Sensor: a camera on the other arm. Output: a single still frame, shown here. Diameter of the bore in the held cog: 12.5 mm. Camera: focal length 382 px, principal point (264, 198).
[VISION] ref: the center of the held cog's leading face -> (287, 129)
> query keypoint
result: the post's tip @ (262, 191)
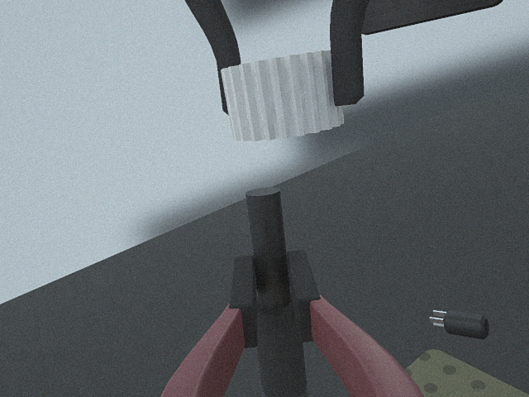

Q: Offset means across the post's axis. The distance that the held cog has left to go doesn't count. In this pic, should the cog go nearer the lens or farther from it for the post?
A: Farther

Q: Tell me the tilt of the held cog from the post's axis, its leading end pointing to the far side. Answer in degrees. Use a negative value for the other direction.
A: +3

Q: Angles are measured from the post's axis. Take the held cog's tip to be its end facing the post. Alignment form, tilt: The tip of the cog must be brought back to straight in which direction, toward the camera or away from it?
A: The tip must be brought back 3° toward the camera.

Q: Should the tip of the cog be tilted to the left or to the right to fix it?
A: The tip should be tilted to the left.

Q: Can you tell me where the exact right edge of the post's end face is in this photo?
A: (280, 189)

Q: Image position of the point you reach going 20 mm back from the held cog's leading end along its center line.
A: (278, 61)

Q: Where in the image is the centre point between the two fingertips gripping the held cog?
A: (285, 110)

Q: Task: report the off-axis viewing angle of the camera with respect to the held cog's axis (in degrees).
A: 83°

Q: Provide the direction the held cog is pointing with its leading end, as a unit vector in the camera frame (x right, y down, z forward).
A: [0.16, 0.95, 0.29]

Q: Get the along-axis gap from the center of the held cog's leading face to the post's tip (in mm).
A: 20.1 mm

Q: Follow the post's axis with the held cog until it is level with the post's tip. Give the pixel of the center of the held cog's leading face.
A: (293, 193)

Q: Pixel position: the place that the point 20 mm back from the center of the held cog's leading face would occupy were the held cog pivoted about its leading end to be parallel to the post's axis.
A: (281, 61)
